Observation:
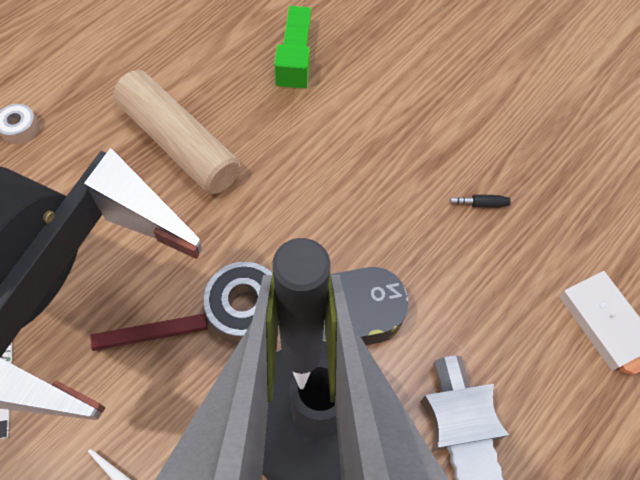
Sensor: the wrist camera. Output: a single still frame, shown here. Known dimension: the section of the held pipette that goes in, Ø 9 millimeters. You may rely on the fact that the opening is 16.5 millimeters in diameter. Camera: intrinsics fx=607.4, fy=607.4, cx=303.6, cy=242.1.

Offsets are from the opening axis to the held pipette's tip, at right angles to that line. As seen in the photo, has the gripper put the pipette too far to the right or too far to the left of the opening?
It has put it too far to the left.
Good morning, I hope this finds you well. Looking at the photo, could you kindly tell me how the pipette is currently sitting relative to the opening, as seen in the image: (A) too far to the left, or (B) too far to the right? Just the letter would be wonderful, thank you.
A
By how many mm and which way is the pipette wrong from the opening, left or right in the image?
6.9 mm left
